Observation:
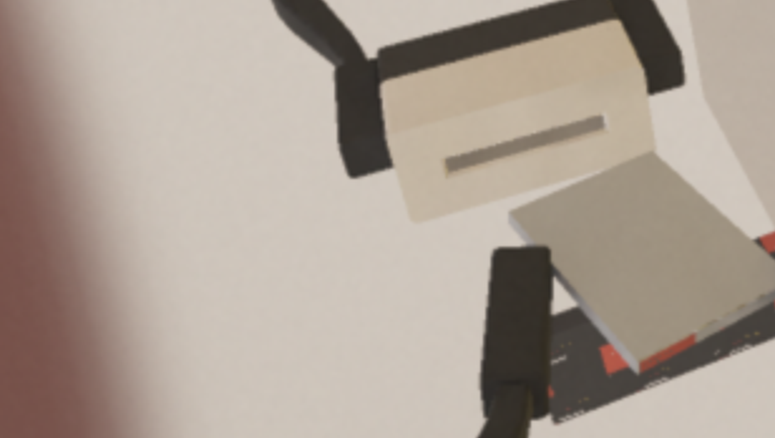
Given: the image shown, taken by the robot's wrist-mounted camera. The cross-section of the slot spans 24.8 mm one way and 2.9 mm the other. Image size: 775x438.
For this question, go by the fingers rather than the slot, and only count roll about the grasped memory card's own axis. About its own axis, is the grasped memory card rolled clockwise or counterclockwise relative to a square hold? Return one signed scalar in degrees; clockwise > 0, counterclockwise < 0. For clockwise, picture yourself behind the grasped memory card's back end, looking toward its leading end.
1
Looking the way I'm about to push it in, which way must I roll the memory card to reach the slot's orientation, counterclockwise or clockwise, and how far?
Counterclockwise, 8°.
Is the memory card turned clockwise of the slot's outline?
Yes.
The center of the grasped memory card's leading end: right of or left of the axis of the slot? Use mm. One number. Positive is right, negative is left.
5.9
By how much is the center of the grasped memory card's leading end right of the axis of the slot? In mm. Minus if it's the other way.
5.9
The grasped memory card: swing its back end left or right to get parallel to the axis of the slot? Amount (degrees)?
Left, 19 degrees
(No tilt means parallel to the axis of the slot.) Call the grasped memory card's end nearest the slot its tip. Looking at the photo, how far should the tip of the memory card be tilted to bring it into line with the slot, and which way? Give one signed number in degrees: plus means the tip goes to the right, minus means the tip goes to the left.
19°
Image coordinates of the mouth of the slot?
(526, 145)
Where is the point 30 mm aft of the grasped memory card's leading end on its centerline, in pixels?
(709, 314)
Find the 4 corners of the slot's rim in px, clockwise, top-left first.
(444, 160), (603, 115), (606, 130), (448, 175)
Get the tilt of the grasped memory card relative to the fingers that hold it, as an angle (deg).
32 degrees
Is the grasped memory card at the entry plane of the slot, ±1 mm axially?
No
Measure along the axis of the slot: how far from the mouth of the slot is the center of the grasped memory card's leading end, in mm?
13.6 mm
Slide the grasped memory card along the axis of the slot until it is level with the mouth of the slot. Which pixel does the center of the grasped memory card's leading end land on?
(562, 128)
